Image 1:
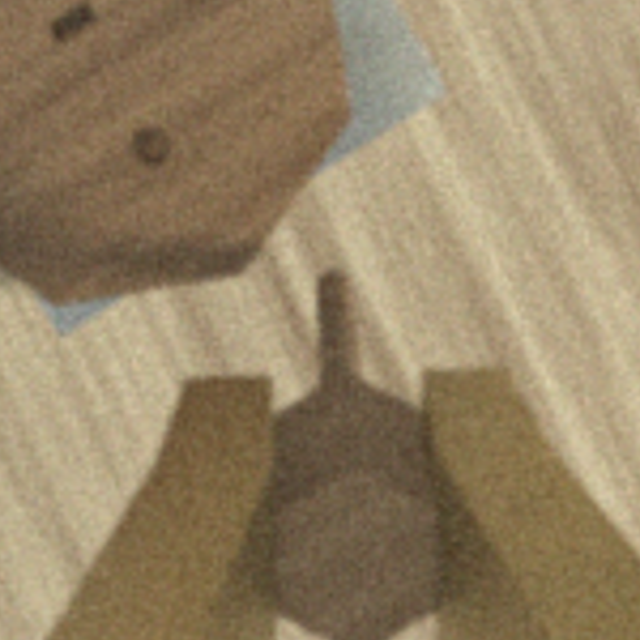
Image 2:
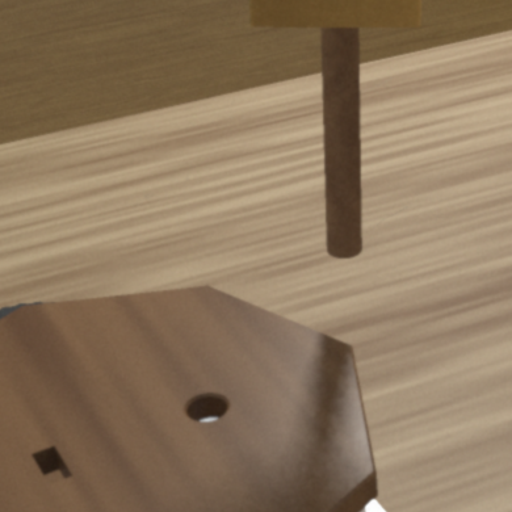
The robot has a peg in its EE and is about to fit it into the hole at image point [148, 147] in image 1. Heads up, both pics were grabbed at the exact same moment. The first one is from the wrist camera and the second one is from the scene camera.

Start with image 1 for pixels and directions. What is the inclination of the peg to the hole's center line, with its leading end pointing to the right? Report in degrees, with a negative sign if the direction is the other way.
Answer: -1

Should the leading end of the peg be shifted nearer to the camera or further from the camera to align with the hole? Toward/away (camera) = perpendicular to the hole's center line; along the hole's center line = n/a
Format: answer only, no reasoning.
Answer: Nearer

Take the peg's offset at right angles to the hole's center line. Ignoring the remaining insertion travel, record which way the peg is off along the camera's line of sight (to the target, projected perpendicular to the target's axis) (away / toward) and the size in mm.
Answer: Away, 14 mm

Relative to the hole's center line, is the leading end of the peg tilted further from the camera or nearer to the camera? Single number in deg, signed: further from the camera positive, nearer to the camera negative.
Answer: -2

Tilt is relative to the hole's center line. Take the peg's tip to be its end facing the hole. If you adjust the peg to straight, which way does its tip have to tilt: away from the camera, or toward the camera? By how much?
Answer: Away from the camera, 2 degrees

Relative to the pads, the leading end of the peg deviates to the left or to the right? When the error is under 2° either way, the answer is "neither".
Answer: neither
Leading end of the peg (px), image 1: (333, 287)
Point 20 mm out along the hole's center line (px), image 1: (132, 194)
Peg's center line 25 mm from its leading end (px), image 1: (341, 381)
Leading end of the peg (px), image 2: (344, 249)
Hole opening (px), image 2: (206, 406)
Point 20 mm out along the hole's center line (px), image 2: (190, 279)
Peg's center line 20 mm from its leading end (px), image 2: (341, 125)
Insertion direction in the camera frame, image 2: [0.04, 0.87, 0.49]
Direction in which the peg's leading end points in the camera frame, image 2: [0.00, 0.88, 0.48]
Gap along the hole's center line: 7 mm
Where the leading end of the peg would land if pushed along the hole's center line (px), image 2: (347, 292)
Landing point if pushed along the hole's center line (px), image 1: (331, 266)
